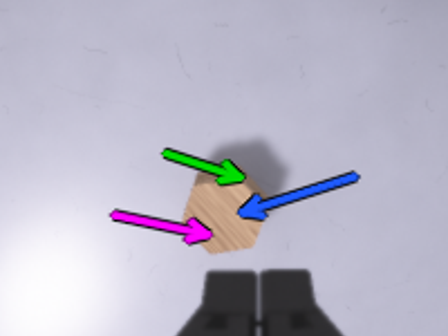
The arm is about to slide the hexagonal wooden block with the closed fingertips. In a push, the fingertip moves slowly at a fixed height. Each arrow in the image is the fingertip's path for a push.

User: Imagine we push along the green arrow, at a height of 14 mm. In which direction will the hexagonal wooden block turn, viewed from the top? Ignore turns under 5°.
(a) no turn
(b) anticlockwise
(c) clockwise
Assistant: c
